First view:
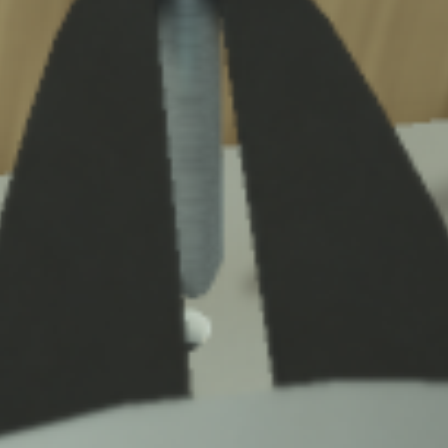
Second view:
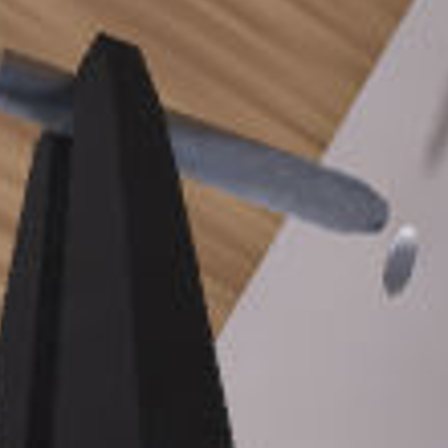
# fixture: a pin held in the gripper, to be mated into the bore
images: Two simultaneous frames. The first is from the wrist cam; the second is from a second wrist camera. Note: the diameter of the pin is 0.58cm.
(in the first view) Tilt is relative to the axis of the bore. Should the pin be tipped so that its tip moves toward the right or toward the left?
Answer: Its tip should move toward the right.
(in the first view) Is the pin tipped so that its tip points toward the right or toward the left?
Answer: Its tip points toward the left.
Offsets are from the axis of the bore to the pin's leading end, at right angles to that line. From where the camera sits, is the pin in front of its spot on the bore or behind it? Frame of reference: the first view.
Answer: behind
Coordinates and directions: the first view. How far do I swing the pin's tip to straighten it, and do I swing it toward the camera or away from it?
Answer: 3°, toward the camera
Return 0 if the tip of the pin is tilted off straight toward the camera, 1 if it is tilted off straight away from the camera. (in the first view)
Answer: 1
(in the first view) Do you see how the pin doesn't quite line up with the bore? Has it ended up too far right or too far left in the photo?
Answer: It's ended up too far right.
